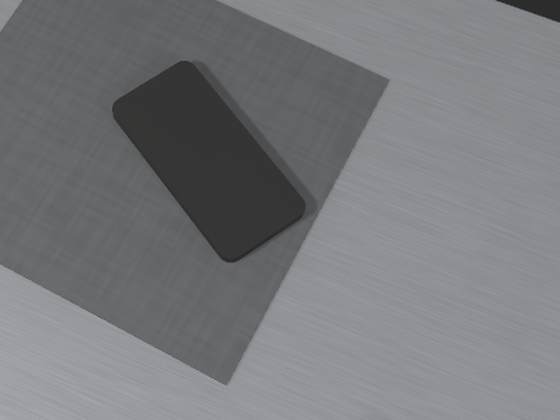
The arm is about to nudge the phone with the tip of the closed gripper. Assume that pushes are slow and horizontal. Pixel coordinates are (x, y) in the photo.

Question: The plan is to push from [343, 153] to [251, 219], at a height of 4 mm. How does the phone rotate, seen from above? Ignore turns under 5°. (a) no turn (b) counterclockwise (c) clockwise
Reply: c
